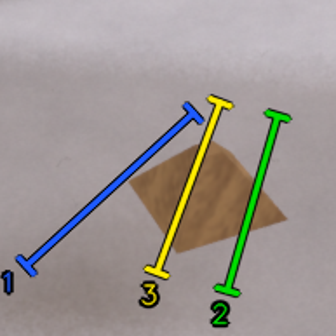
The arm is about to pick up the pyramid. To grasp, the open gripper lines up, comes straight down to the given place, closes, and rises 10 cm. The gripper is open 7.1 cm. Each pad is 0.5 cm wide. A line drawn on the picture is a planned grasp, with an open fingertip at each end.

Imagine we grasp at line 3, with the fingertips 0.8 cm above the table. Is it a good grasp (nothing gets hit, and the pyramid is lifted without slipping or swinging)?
No.
